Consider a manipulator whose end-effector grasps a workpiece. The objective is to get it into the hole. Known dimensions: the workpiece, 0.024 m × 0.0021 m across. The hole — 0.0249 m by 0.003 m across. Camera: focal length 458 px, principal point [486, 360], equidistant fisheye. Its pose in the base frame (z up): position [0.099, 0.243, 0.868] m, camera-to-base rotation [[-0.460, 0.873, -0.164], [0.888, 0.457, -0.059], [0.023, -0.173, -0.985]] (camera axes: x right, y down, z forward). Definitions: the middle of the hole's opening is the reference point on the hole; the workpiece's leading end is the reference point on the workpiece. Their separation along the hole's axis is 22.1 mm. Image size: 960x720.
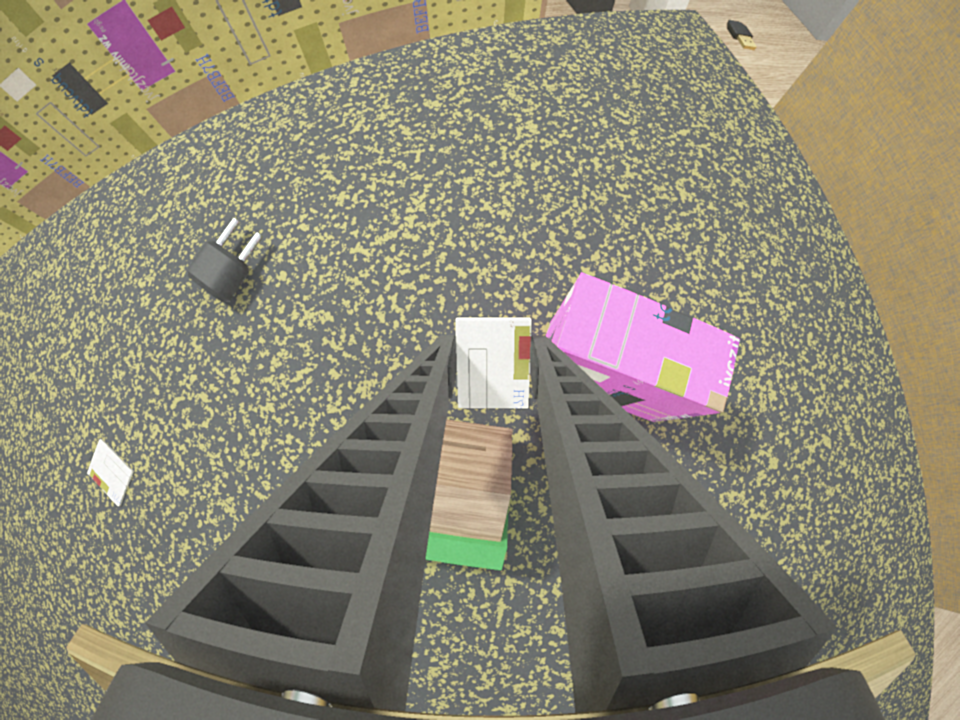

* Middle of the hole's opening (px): [453, 444]
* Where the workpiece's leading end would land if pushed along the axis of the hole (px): [484, 457]
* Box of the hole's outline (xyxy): [421, 437, 486, 451]
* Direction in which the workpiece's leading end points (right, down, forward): [0.00, 0.92, 0.39]
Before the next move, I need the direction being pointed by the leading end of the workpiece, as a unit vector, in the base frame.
[0.74, 0.40, -0.54]
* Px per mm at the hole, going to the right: 2.6
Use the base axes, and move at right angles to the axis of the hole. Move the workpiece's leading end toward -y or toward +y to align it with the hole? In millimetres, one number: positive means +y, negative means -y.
-12.7
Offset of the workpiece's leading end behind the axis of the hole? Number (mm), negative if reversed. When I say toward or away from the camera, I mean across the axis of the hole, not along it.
-5.8
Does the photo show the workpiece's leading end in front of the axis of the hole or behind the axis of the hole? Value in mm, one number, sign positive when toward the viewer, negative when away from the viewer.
5.8
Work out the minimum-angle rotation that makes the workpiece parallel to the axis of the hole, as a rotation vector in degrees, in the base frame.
[-4, -1, -6]
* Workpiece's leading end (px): [493, 406]
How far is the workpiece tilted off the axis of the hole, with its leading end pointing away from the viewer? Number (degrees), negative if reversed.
-1
